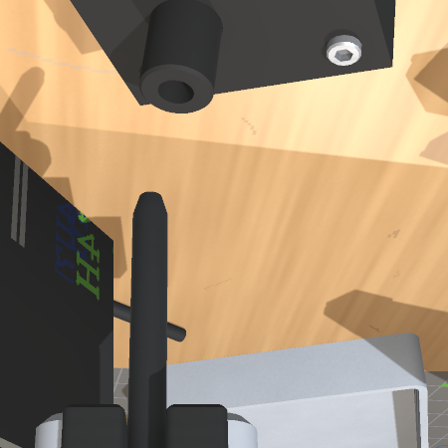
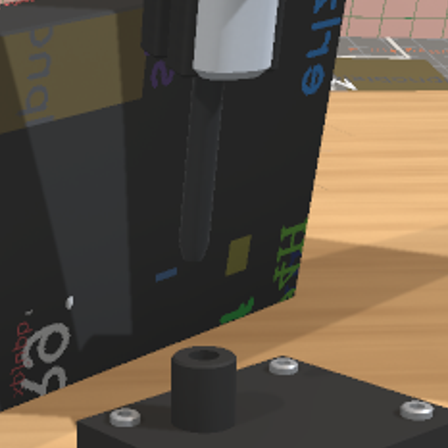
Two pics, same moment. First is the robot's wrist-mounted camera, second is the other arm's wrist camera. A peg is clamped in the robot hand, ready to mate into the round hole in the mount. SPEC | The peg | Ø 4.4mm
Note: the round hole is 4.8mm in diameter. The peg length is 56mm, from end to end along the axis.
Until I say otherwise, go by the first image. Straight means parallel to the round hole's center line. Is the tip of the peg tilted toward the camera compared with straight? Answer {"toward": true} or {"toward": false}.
{"toward": false}

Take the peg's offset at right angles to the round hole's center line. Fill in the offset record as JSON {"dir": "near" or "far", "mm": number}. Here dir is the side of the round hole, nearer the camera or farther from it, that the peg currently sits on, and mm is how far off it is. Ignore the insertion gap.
{"dir": "far", "mm": 1.6}

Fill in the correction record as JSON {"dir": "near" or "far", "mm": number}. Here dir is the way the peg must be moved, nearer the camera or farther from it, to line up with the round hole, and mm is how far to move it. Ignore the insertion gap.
{"dir": "near", "mm": 1.6}

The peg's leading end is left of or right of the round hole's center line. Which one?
Left

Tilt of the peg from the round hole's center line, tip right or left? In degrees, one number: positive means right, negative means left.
-7

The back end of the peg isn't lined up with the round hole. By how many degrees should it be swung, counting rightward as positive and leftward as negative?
-7°

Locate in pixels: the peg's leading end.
(150, 197)

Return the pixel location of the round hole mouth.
(175, 92)

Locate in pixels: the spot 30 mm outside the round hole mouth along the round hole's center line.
(144, 298)

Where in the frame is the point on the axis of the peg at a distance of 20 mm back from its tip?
(148, 342)

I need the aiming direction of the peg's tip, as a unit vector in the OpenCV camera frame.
[0.00, -0.91, 0.41]

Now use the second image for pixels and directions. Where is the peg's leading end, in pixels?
(192, 258)

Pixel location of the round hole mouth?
(203, 355)

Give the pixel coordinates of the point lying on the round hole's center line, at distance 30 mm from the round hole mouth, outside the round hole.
(205, 162)

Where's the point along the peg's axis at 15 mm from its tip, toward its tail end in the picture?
(201, 162)

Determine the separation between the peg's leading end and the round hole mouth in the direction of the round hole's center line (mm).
15.4

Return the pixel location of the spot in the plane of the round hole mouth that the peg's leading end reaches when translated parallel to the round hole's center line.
(191, 353)

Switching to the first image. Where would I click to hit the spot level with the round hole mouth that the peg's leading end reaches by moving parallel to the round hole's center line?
(166, 98)

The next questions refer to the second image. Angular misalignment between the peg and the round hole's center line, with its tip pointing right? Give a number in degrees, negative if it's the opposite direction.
-4

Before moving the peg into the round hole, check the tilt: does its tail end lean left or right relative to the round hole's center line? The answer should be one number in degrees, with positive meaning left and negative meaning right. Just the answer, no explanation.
-4
